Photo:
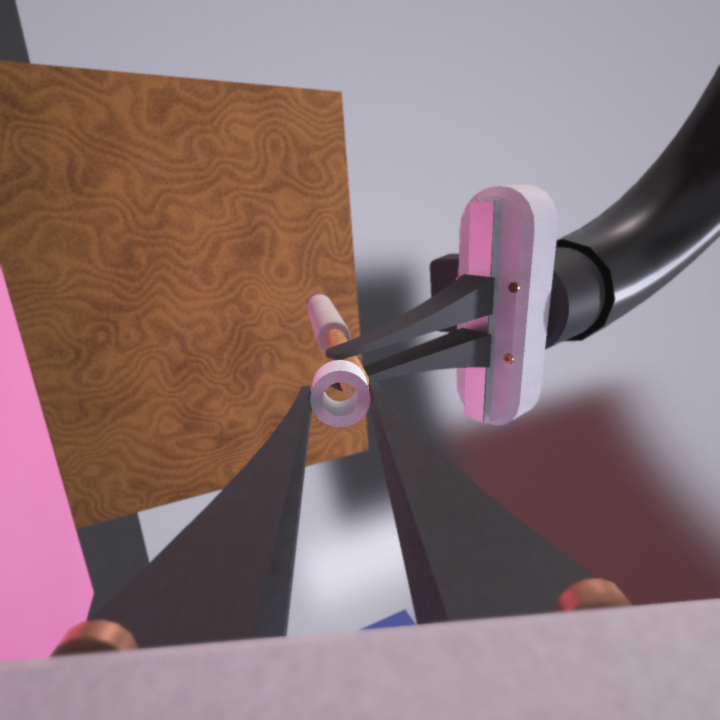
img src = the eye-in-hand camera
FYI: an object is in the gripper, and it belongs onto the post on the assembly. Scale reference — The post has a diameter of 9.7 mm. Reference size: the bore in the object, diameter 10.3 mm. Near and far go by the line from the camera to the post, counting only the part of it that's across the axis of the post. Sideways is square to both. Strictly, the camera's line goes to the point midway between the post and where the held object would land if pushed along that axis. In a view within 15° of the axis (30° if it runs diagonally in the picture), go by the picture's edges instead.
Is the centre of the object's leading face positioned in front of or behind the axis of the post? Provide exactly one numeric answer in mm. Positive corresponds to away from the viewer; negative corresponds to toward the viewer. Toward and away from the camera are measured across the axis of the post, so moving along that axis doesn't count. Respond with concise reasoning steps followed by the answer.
Leading end at (339, 386), post at (356, 385)
Gap along the axis ≈ 5.2 mm
Pushed straight on, it lands at (337, 380)
Its miss has a component of 11.7 px toward the viewer
Scale that way ≈ 2.79 px/mm
Offset = 11.7 / 2.79 = 4.2 mm
Answer: -4.2
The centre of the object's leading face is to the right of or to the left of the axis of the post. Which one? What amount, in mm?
left, 4.9 mm
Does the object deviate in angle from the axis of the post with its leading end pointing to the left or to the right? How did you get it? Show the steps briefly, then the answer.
Leading end at (339, 386)
10 mm back along its center line: (340, 397)
If it were straight, that would be at (344, 399)
The difference has a component of 3.0 px to the left
At about 3.45 px/mm, that's 3.0 / 3.45 = 0.9 mm
Its back end leans asin(0.9 / 10) = 5° that way, so its leading end points to the right
Answer: right
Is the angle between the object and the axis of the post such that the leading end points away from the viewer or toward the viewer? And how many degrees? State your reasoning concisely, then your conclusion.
Leading end at (339, 386)
10 mm back along its center line: (340, 397)
If it were straight, that would be at (344, 399)
The difference has a component of 3.5 px toward the viewer
At about 3.11 px/mm, that's 3.5 / 3.11 = 1.1 mm
Its back end leans asin(1.1 / 10) = 6° that way, so its leading end points away from the viewer
Answer: away, 6°
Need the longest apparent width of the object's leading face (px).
54 px
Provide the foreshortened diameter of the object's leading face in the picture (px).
51 px
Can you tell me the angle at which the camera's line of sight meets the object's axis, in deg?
18°
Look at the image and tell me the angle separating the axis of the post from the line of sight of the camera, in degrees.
25°
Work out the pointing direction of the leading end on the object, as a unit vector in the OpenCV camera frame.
[-0.06, -0.25, 0.97]
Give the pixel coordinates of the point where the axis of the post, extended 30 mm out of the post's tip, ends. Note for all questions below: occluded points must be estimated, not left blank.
(376, 428)
